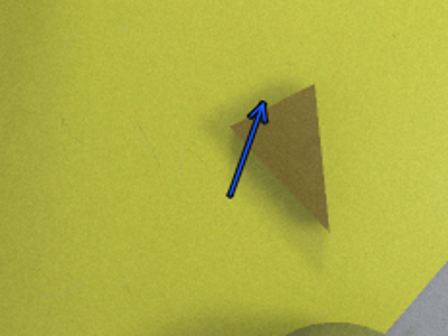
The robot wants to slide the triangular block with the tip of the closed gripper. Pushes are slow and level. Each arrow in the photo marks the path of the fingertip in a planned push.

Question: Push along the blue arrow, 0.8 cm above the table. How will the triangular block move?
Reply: It slides, and turns clockwise by about 40° (seen from above).
